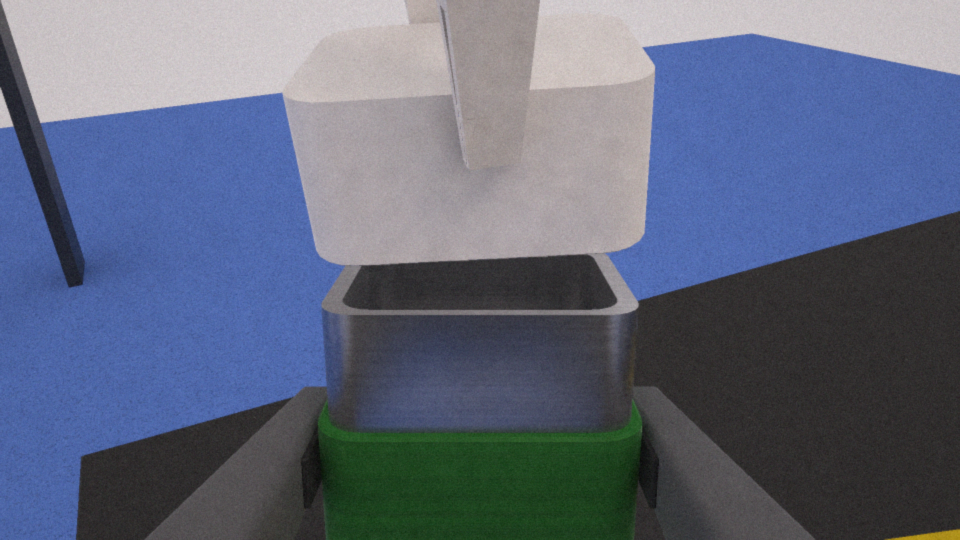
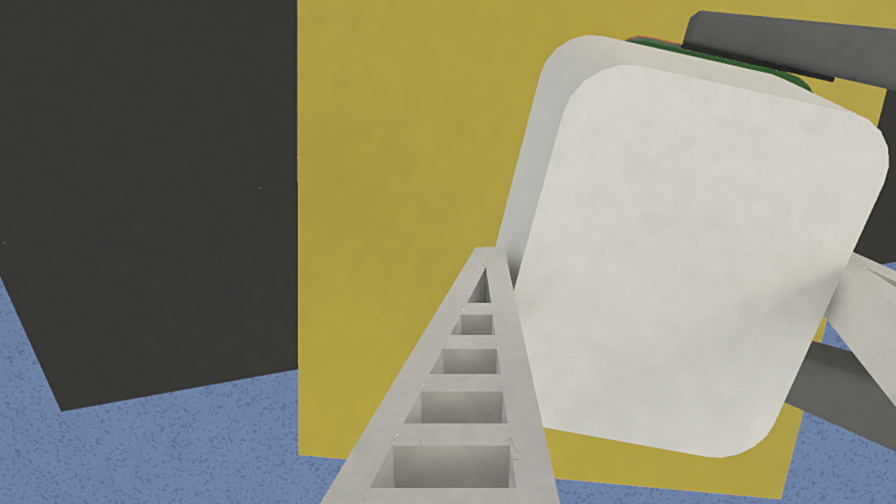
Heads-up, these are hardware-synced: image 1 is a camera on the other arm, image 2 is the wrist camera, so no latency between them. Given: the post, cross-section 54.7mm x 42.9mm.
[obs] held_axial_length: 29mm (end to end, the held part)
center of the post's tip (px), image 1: (480, 276)
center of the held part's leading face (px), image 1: (479, 198)
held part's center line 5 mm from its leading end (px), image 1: (478, 175)
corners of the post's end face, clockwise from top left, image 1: (356, 248), (603, 248), (646, 315), (313, 315)
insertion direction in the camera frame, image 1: [0.00, 0.96, 0.29]
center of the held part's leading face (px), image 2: (634, 214)
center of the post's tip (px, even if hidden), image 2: (677, 209)
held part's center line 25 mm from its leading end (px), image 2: (670, 270)
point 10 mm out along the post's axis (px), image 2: (678, 221)
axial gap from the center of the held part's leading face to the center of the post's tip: 14 mm
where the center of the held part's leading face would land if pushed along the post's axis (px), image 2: (636, 199)
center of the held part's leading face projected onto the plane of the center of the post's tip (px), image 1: (479, 264)
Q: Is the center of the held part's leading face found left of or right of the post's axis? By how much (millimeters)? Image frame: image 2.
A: left, 8 mm
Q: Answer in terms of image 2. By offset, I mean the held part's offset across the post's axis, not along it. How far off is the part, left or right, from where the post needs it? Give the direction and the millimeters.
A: 8 mm left
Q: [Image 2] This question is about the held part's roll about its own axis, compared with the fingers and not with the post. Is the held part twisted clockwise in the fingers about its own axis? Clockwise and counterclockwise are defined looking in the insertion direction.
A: yes
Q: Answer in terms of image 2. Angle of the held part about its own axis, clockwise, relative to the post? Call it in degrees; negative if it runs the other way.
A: 1
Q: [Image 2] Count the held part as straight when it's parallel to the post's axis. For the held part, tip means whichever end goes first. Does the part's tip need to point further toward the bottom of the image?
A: Yes
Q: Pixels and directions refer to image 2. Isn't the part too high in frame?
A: Yes
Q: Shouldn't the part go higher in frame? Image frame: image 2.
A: No
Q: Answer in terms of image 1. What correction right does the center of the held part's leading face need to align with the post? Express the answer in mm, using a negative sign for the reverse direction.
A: 0
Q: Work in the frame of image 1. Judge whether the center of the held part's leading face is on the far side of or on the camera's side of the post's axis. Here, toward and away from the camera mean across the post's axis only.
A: far side
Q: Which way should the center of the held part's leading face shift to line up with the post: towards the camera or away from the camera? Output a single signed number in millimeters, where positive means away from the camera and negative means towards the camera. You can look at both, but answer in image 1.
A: -8
